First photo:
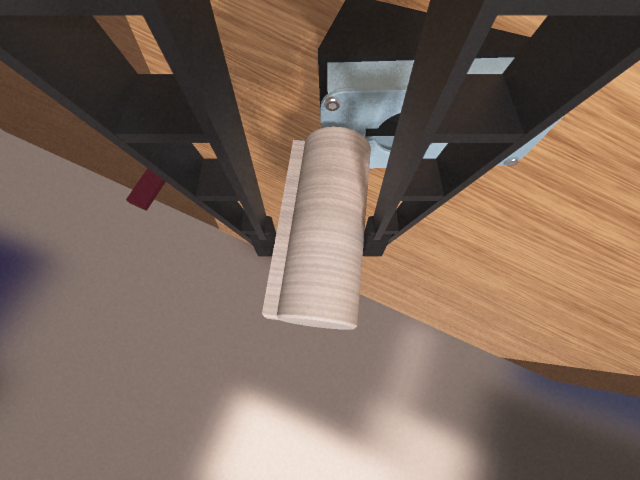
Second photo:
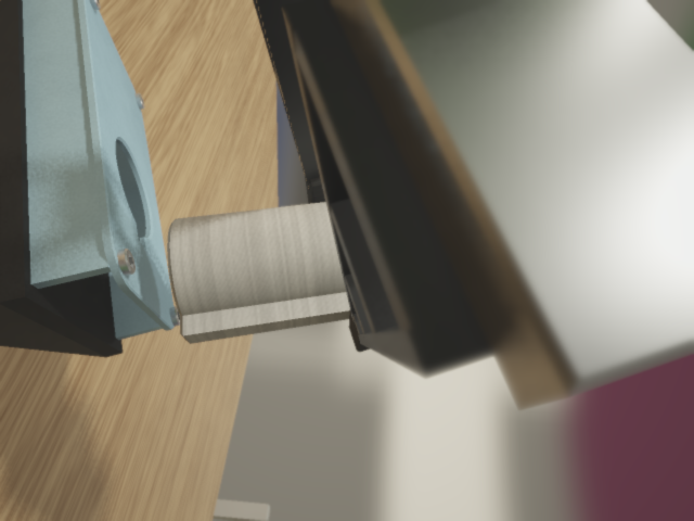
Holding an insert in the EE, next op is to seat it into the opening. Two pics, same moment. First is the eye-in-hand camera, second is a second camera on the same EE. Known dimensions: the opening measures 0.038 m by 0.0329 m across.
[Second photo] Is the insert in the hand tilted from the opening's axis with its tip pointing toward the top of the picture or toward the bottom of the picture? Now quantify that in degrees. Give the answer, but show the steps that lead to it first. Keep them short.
Tip at [181, 272]
30 mm back along its center line: [282, 259]
If it were straight, that would be at [280, 248]
The difference has a component of 10.0 px toward the bottom of the picture
At about 3.22 px/mm, that's 10.0 / 3.22 = 3.1 mm
Its tail end leans asin(3.1 / 30) = 6° that way, so its tip points toward the top of the picture
Answer: 6 deg up

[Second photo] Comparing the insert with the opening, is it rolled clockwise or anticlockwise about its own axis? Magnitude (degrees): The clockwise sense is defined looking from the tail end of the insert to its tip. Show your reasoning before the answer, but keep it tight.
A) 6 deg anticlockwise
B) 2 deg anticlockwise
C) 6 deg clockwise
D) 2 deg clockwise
Across its tip, its midline runs from [179, 222] to [182, 328]
Matched to the opening, that would run from [179, 221] to [183, 328]
So it's rolled about 2° clockwise
Answer: D

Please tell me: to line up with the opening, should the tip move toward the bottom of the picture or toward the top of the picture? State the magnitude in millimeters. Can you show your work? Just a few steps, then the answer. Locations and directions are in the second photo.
Tip at [181, 272], opening at [135, 189]
Gap along the axis ≈ 10.3 mm
Pushed straight in, it lands at [144, 280]
Its miss has a component of 91.2 px toward the bottom of the picture
Scale that way ≈ 3.26 px/mm
Offset = 91.2 / 3.26 = 28.0 mm
Answer: 28.0 mm up

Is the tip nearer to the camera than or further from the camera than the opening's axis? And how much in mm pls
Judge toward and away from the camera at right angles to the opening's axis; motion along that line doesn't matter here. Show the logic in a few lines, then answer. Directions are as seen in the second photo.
The second photo: tip at [181, 272], opening at [135, 189]
The first photo: tip at [337, 147], opening at [408, 135]
Let g be the gap along the axis, d the offset away from the second photo's camera, and s the offset downward in the second photo
s ≈ 28.0 mm
In the second photo it looks 5.3 mm out along the axis: 0.98 g + 0.19 d - 0.02 s = 5.3
In the first photo it looks -1.0 mm out along the axis: 0.8 g + 0.59 d + 0.15 s = -1.0
Solving: g = 10.4 mm, d = -23.0 mm
Answer: 23.0 mm nearer

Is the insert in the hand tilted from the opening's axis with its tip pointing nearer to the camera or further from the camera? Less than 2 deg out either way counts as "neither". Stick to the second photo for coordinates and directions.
further

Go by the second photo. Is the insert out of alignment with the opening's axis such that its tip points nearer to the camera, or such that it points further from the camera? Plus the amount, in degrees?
4 deg further
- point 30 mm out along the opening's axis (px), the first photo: [415, 187]
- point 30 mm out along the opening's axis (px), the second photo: [226, 171]
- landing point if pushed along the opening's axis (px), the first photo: [337, 130]

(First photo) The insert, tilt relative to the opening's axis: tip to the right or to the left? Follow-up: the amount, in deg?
7 deg right
